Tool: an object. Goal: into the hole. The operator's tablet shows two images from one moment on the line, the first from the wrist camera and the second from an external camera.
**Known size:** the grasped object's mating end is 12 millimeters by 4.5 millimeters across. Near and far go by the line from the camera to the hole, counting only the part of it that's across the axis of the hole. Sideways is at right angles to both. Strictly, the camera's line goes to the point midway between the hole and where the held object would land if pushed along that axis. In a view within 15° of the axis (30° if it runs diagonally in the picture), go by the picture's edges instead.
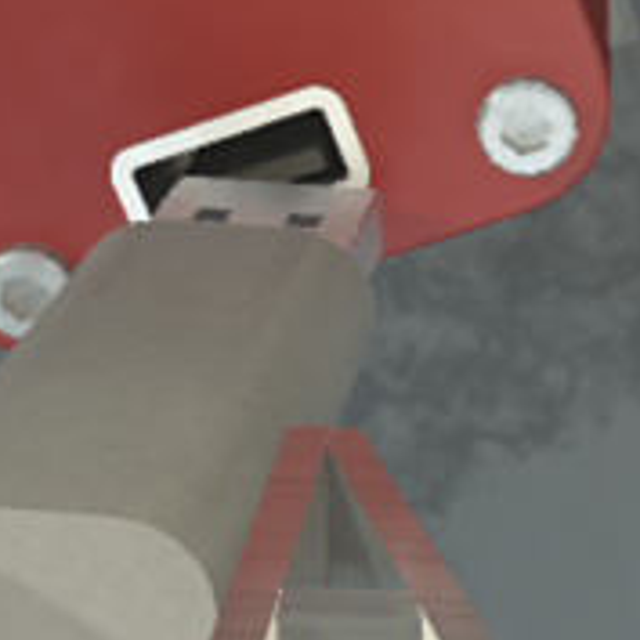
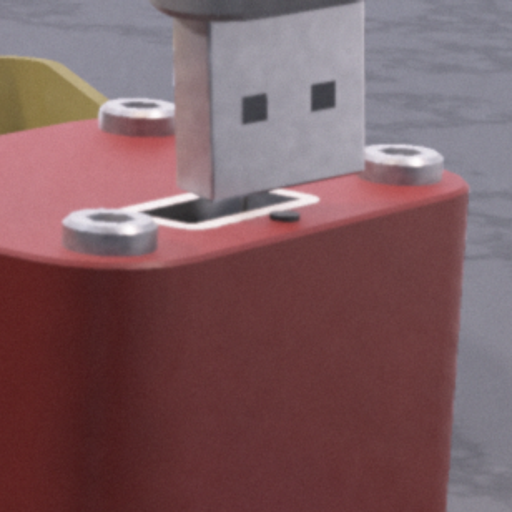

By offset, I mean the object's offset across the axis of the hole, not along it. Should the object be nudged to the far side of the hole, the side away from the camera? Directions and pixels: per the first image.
No
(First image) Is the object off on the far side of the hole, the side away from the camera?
Yes
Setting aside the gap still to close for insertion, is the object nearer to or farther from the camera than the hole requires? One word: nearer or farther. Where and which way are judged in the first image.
farther
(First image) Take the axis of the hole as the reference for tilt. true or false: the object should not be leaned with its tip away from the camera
false
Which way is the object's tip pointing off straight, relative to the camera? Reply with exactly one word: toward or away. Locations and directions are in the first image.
toward
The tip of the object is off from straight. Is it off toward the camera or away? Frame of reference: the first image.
toward
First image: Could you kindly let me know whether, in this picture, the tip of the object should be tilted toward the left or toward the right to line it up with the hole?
The tip should be tilted toward the left.
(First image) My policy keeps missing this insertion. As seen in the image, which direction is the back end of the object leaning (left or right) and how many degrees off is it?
Left, 5 degrees
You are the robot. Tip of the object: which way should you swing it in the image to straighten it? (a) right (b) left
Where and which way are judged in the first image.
b
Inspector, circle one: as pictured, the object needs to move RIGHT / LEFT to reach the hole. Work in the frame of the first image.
Left
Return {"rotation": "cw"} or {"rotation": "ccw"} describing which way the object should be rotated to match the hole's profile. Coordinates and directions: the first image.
{"rotation": "ccw"}
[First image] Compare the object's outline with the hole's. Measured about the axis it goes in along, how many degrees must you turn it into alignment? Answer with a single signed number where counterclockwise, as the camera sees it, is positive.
+21 degrees
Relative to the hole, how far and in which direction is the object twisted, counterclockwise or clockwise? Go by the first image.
It's twisted 21° clockwise.
